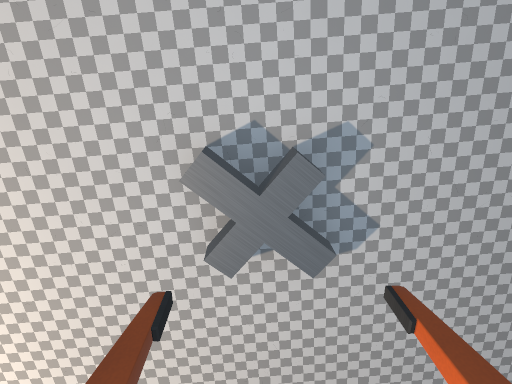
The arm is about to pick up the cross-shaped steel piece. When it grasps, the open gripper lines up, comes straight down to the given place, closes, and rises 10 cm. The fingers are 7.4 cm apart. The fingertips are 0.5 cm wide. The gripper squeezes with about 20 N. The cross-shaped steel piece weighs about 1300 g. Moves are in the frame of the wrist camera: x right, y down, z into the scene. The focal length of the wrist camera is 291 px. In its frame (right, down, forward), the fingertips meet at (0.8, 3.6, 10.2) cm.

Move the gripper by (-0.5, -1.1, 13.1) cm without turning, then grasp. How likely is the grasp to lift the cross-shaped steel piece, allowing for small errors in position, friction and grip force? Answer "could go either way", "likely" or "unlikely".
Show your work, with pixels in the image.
Open fingertips: (213, 223) and (306, 221)
Their height above the table: 2.8 cm
Way in: clear.
Between the pads: nothing. They close 0.3 cm short of it.
Answer: unlikely

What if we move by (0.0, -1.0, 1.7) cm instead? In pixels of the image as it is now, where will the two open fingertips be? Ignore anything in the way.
(184, 257) and (365, 252)

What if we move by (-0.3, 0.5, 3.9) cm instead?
(189, 276) and (341, 272)

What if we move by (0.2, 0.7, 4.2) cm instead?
(200, 280) and (350, 276)

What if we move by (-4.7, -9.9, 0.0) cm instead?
(36, 12) and (249, 11)

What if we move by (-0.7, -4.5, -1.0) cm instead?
(140, 164) and (374, 160)

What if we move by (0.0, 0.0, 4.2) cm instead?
(197, 265) and (346, 262)
